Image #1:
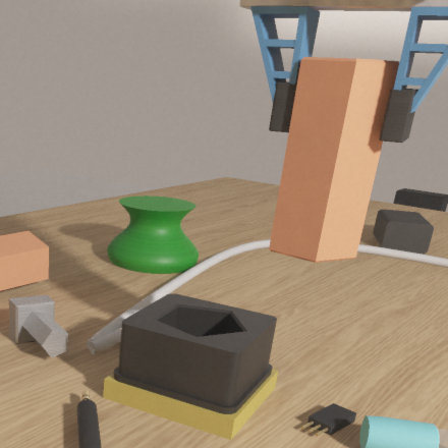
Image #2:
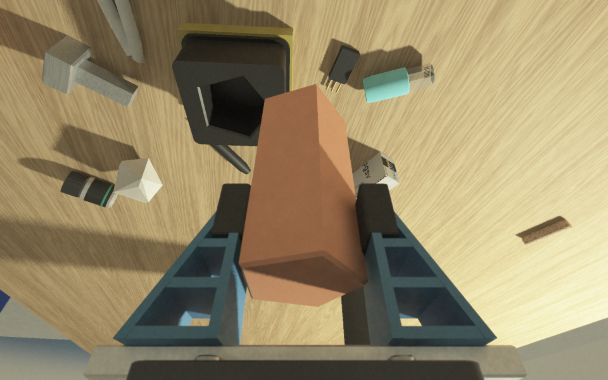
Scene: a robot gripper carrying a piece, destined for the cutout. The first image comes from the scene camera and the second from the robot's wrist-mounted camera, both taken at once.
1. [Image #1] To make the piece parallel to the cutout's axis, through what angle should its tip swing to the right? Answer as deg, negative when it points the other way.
0
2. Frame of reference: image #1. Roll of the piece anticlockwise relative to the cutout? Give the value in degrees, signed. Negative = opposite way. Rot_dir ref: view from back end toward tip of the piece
+3
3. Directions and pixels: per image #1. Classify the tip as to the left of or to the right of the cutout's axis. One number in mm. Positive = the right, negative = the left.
+41.3
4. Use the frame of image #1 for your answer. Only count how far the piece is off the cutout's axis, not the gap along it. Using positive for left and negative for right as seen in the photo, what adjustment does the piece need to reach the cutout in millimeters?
+41.3 mm
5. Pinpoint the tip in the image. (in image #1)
x=310, y=251
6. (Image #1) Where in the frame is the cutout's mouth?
x=201, y=319
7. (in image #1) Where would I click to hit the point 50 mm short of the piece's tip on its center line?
x=334, y=127
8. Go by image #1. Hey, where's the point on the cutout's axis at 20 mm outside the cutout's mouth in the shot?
x=206, y=277
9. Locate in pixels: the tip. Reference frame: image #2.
x=302, y=119
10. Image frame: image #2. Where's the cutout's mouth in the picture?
x=234, y=109
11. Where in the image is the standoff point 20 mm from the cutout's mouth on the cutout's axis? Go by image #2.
x=228, y=132
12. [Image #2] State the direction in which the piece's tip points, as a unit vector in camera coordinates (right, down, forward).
[0.00, -0.75, 0.66]
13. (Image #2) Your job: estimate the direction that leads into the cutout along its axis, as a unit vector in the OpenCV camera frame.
[0.00, -0.75, 0.66]
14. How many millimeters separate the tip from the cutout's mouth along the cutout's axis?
34.2 mm
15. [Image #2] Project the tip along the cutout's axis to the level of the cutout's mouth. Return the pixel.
x=302, y=79
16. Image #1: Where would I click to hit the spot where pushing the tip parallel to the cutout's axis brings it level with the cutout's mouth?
x=295, y=326
